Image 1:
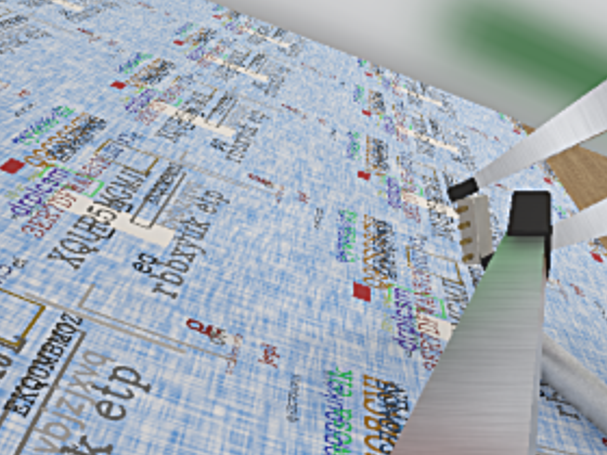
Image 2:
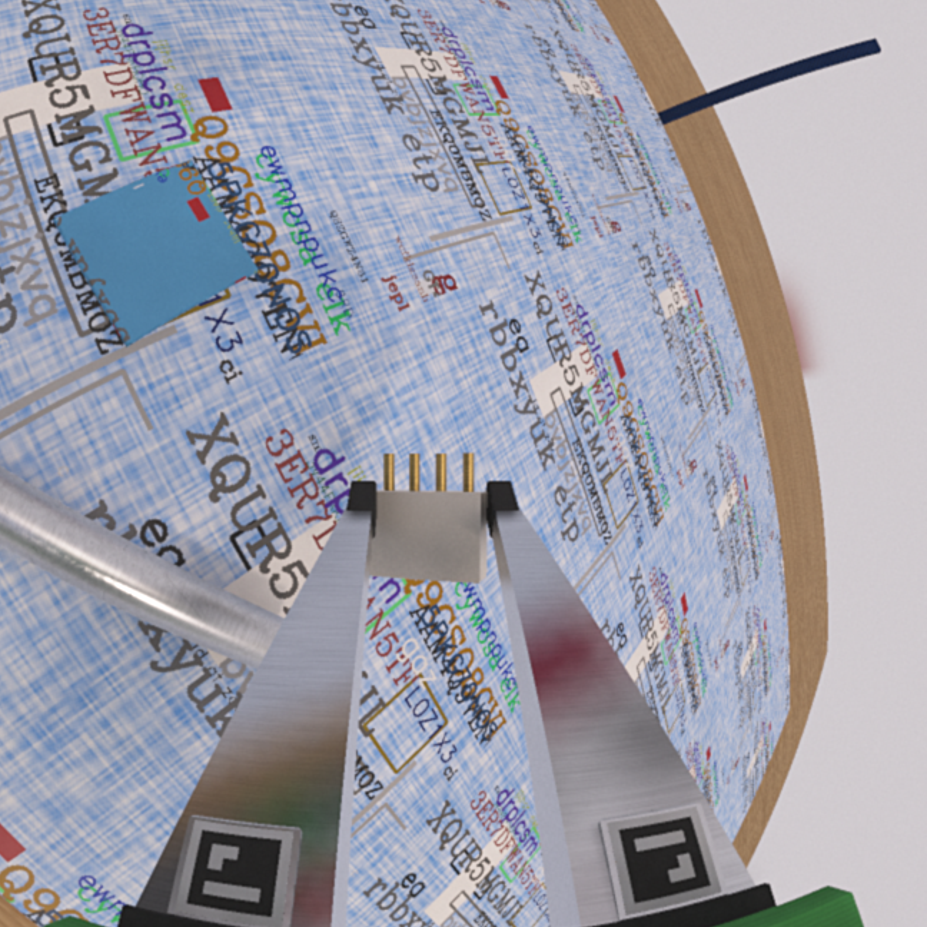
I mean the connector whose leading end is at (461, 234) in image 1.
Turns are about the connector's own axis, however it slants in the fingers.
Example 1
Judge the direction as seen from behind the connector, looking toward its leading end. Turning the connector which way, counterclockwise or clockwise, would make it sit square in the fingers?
Clockwise

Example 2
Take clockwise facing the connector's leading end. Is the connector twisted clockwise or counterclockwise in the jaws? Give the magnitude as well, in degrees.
Clockwise, 20°

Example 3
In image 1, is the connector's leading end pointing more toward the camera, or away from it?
Toward
